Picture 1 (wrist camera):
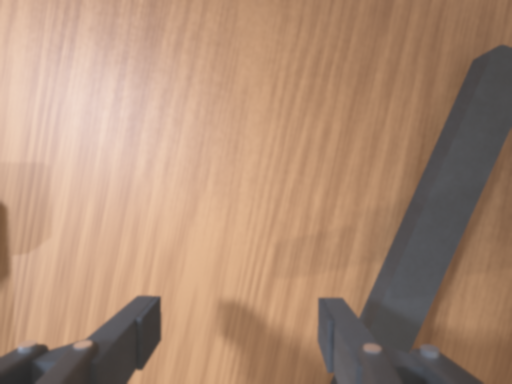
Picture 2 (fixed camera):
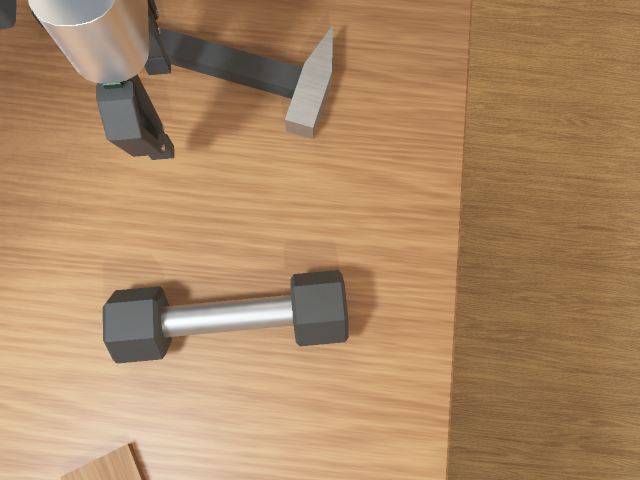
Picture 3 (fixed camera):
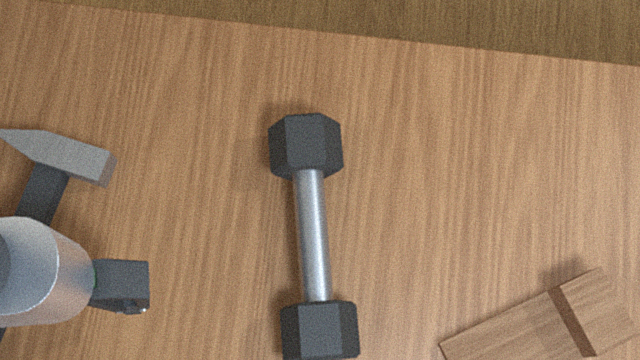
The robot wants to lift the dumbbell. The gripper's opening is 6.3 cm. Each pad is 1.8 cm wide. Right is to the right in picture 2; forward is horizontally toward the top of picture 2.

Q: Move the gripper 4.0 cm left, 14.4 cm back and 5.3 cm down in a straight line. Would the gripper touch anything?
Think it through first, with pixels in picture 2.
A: Path of the gripper's tip: [161, 110] to [118, 298]
Height above the table: 5.1 cm to -0.2 cm
After 10.9 cm, a finger hits the dumbbell at [118, 290].
Answer: Yes
